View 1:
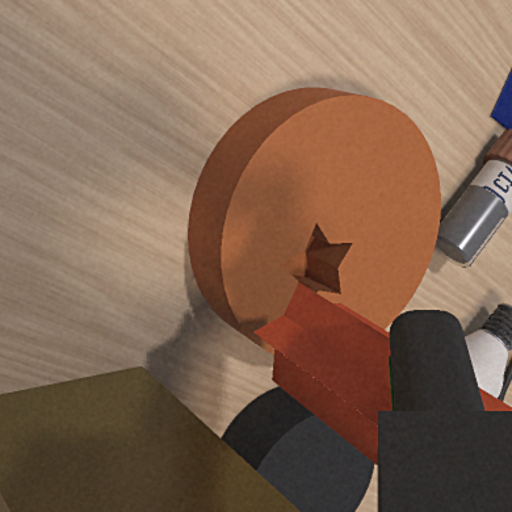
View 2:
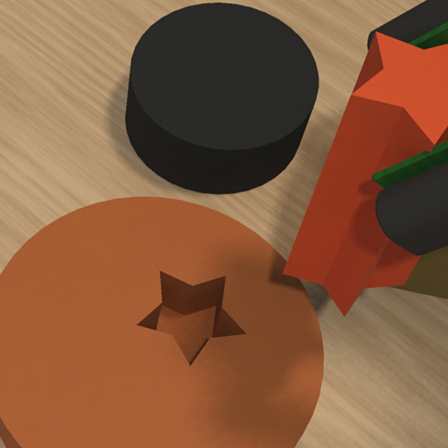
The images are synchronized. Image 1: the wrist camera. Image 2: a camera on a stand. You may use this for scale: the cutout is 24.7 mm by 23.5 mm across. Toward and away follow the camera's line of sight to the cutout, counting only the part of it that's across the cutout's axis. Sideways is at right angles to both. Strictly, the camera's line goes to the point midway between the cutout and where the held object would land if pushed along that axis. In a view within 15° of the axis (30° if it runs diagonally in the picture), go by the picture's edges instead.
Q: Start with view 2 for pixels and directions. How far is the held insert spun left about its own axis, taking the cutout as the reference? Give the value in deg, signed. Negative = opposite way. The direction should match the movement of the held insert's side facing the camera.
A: 1

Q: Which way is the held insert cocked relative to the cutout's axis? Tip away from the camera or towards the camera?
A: Towards

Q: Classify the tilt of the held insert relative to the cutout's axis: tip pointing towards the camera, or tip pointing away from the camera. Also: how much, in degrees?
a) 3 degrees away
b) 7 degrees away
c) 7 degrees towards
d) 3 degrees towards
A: d

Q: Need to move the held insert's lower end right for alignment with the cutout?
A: No

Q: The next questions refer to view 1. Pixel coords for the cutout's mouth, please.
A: x=318, y=266

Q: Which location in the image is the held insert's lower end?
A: x=298, y=331

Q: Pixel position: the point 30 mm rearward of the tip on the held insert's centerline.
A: x=384, y=392

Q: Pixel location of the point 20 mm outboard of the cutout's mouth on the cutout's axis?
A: x=364, y=289

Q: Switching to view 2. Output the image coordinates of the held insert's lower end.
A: x=342, y=262

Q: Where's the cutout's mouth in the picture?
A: x=191, y=313

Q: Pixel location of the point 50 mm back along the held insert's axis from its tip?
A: x=421, y=94

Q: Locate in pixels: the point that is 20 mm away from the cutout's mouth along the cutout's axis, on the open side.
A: x=203, y=271

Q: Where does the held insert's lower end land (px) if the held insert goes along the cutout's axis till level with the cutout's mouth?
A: x=309, y=324

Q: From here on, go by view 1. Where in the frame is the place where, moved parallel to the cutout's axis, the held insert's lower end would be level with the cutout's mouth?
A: x=234, y=291

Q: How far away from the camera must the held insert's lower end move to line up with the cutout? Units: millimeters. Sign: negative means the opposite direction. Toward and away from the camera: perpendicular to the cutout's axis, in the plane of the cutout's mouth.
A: 20.8

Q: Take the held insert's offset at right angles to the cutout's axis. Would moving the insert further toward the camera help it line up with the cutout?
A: No
